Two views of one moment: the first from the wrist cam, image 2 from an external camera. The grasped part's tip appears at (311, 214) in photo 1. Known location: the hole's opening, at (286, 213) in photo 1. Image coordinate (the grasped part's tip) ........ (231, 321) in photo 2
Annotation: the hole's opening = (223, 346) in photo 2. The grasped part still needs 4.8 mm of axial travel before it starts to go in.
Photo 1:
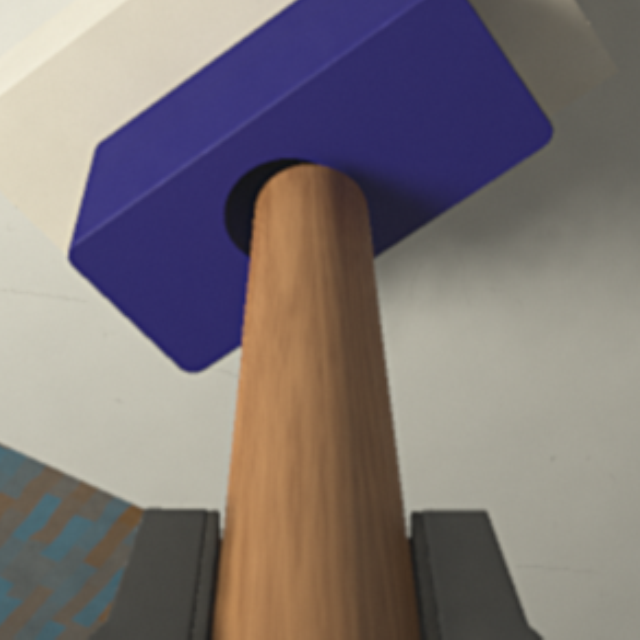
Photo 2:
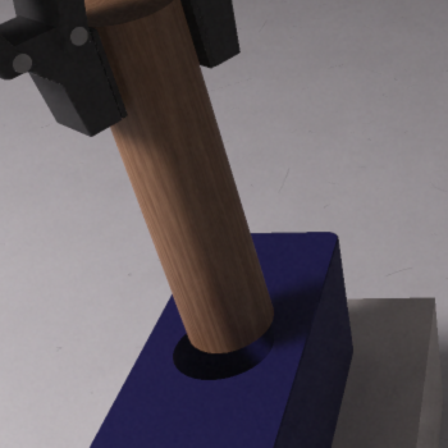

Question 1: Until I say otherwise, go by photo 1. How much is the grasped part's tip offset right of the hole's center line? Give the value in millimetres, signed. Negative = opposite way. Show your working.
Tip at (311, 214), hole at (286, 213)
Gap along the axis ≈ 4.8 mm
Pushed straight in, it lands at (309, 203)
Its miss has a component of 24.7 px right
Scale that way ≈ 3.93 px/mm
Offset = 24.7 / 3.93 = 6.3 mm
Final answer: 6.3
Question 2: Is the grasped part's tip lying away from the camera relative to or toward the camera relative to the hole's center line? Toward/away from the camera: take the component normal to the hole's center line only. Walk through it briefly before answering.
Photo 1: tip at (311, 214), hole at (286, 213)
Photo 2: tip at (231, 321), hole at (223, 346)
Let g be the gap along the axis, d the offset away from photo 1's camera, and s the offset to the right in photo 1
s ≈ 6.3 mm
In photo 1 it looks 1.2 mm out along the axis: 0.55 g + 0.84 d - 0.02 s = 1.2
In photo 2 it looks 7.0 mm out along the axis: 0.8 g - 0.46 d + 0.39 s = 7.0
Solving: g = 4.8 mm, d = -1.6 mm
Final answer: toward
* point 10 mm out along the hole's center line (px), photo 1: (289, 235)
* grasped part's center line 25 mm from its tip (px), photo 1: (312, 277)
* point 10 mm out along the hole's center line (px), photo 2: (218, 321)
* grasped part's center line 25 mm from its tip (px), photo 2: (211, 262)
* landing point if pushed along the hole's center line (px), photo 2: (233, 333)
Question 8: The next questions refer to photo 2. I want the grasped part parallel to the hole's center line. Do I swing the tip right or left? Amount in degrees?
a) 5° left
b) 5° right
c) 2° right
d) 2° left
a
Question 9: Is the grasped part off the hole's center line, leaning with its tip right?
yes
